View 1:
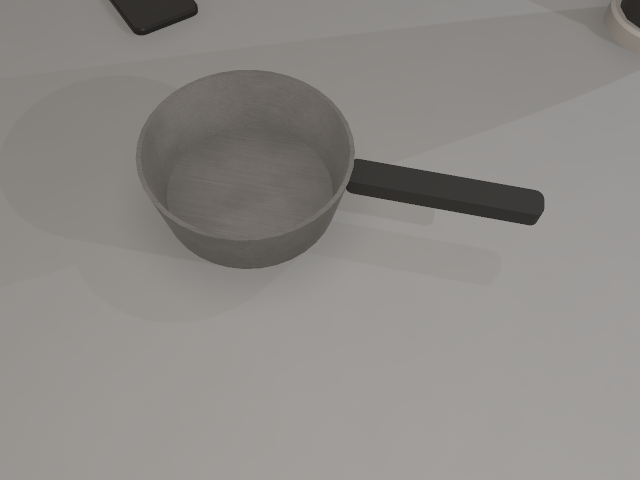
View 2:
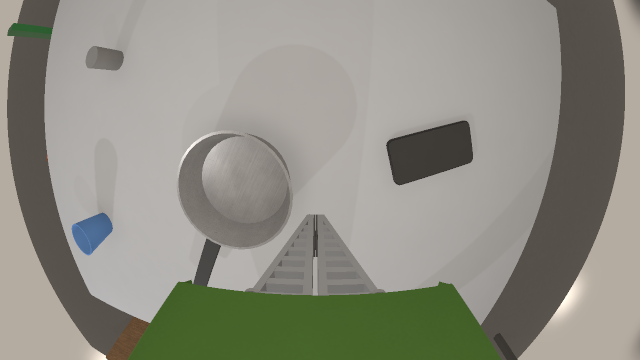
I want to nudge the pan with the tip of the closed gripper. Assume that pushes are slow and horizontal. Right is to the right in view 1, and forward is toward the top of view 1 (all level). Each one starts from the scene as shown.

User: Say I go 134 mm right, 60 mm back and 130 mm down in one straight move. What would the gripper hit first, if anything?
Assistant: Nothing

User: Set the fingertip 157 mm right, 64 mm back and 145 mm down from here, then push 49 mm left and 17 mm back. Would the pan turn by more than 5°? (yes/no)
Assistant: no

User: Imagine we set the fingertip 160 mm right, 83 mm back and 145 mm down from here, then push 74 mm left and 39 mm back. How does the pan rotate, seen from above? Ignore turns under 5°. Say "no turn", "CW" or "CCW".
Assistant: CW

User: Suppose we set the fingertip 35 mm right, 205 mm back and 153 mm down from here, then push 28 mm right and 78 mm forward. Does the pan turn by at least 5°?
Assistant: No

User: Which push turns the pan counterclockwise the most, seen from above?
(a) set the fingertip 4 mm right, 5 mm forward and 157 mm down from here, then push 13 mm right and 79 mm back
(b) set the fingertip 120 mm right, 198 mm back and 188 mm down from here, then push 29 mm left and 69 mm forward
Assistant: (a)

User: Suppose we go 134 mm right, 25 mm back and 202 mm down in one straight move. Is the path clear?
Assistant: No
